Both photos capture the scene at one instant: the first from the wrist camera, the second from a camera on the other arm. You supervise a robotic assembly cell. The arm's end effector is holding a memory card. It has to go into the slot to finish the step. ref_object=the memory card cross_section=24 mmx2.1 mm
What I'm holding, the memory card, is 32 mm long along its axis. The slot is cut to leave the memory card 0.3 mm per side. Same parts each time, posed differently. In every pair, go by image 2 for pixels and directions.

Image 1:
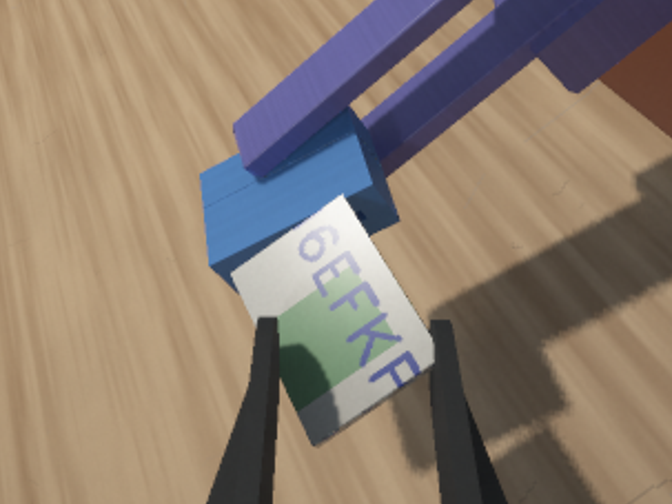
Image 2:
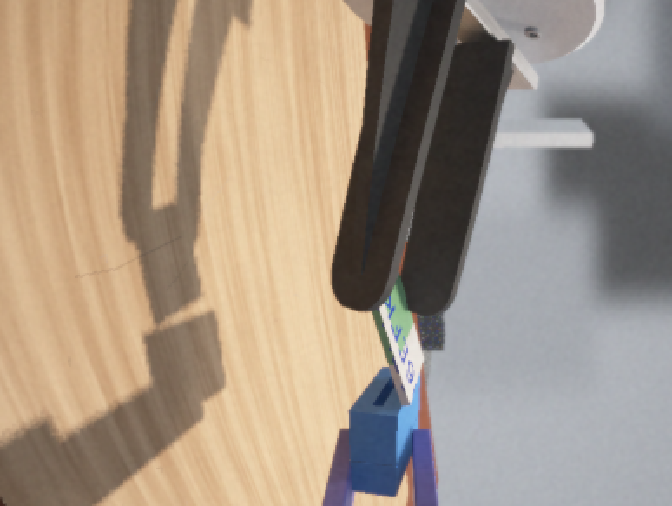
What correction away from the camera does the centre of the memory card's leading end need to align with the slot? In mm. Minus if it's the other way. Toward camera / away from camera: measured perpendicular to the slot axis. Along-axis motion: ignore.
1.1

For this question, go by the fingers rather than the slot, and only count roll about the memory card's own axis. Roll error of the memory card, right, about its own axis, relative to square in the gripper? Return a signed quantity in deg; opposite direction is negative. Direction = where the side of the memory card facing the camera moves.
22

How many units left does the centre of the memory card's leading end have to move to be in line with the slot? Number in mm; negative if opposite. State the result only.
6.7

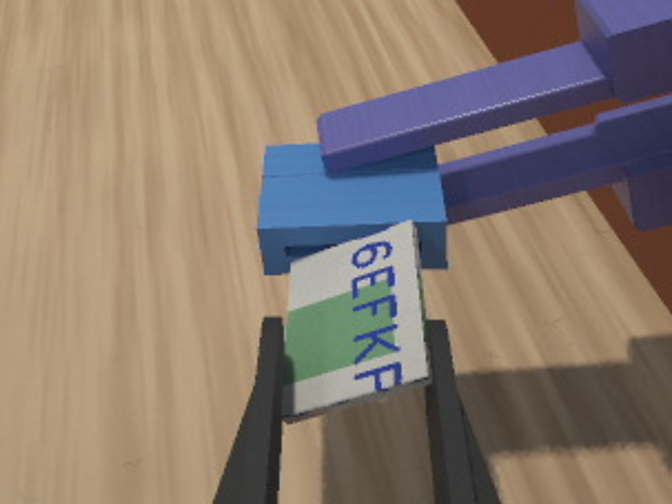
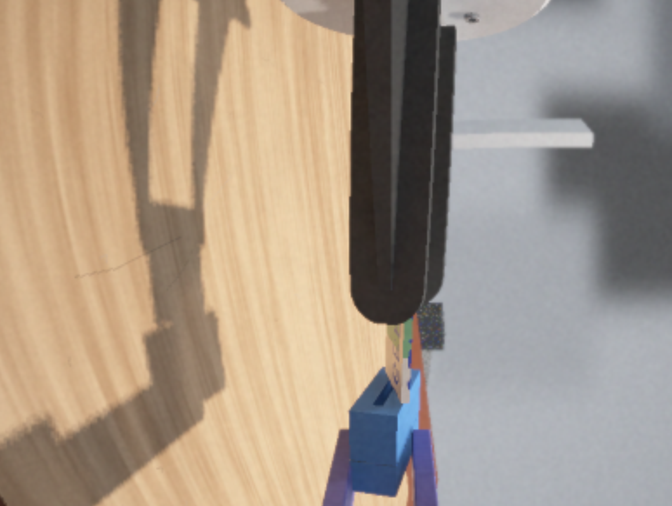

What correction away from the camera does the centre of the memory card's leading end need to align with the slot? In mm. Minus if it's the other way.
0.4

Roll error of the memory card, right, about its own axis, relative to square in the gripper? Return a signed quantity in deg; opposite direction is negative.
26

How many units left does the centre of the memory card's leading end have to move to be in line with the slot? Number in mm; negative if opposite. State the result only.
1.9

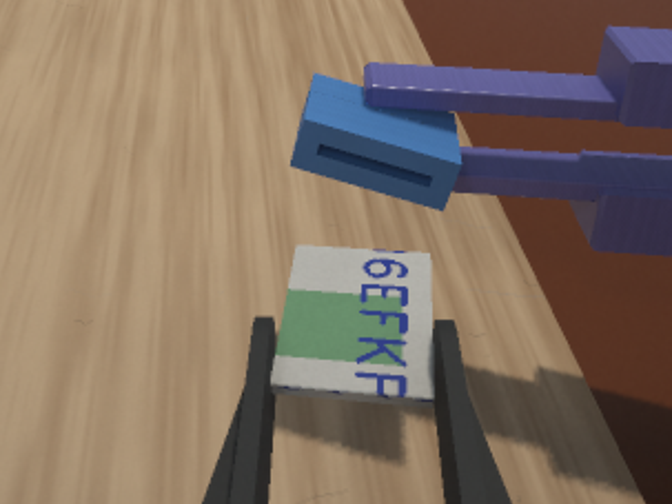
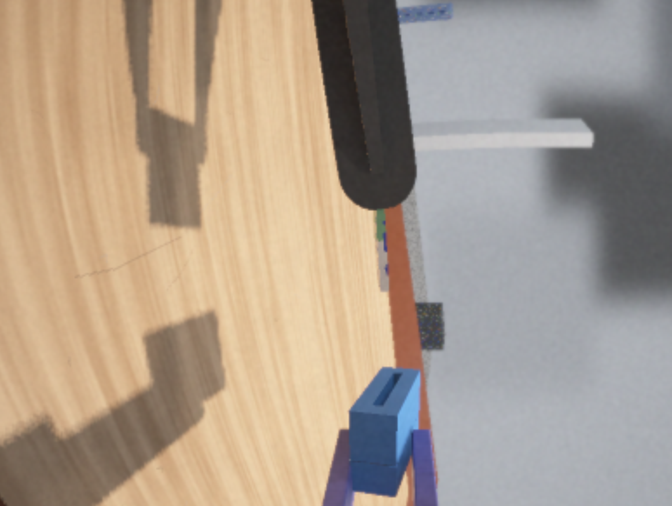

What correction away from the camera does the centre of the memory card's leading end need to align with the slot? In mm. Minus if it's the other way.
-1.3

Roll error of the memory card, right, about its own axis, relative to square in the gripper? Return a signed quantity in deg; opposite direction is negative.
0

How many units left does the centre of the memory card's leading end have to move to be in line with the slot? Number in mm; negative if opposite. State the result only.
-2.0

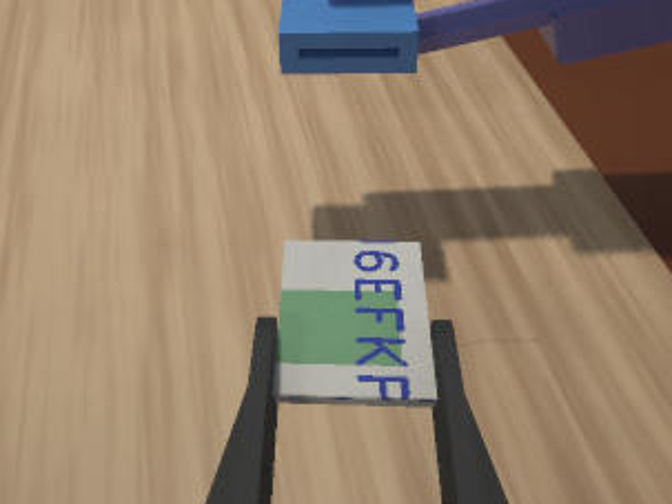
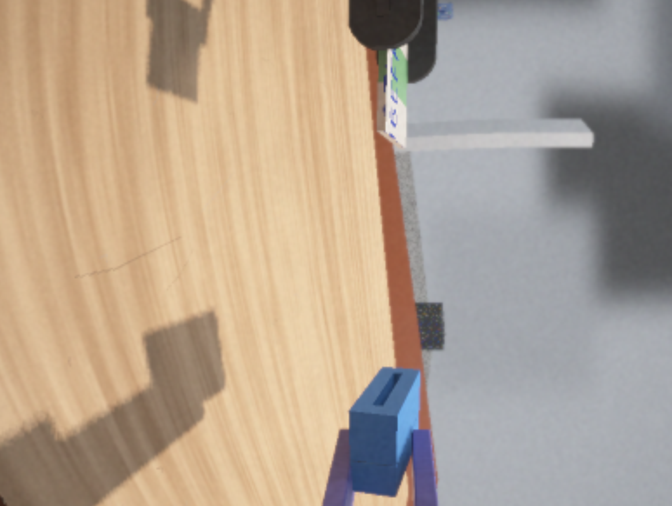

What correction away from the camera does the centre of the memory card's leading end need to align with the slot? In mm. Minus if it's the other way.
0.0

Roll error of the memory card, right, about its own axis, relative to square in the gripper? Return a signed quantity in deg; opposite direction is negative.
0

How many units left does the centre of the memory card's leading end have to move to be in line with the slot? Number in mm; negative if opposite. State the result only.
0.0
